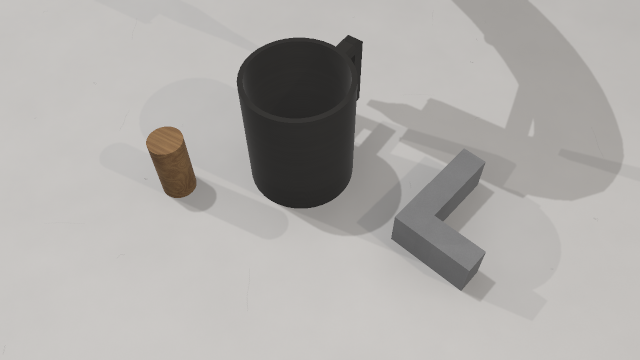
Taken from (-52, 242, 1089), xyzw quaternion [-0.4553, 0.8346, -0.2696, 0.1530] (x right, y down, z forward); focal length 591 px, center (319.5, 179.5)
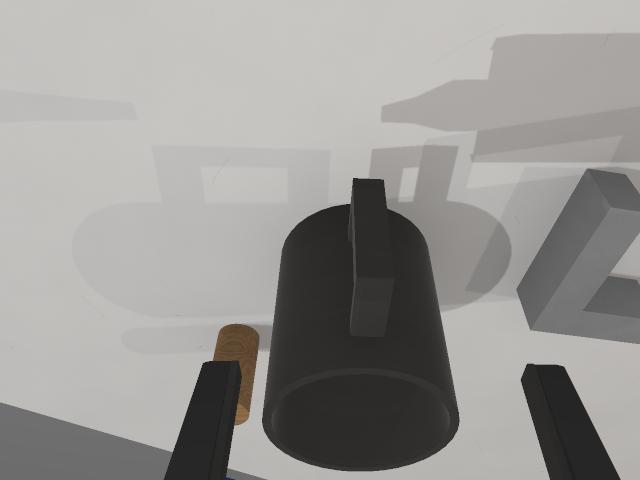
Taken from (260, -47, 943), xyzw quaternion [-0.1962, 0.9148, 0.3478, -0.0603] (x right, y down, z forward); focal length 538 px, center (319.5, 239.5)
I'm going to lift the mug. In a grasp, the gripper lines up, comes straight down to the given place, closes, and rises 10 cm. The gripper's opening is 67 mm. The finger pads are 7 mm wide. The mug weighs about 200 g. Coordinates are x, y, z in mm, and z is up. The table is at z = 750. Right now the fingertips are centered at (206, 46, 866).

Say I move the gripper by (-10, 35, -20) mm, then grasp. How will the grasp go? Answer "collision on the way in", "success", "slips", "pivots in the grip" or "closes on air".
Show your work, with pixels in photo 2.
Open fingertips: (245, 383) and (461, 385)
Their height above the table: 96 mm
Way in: clear.
Between the pads: nothing. They close 20 mm short of it.
Answer: closes on air
